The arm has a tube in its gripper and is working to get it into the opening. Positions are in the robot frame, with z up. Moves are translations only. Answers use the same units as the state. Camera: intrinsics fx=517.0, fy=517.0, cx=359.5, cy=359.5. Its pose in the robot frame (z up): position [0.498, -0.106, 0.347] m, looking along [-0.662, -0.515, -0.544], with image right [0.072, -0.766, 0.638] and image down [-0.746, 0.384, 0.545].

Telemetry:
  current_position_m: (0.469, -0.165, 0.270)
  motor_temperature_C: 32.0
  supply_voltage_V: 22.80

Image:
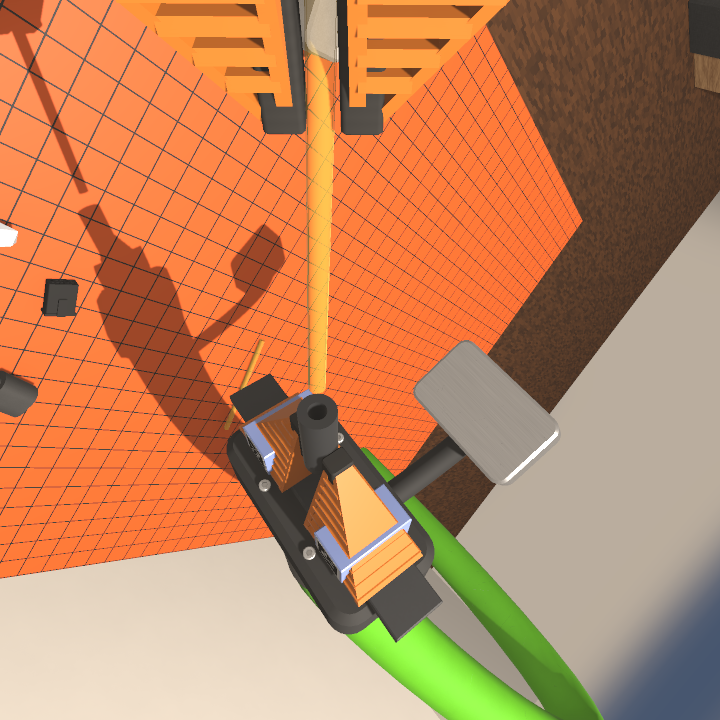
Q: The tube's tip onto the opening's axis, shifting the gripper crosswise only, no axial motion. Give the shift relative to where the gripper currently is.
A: (-0.001, 0.002, 0.002)
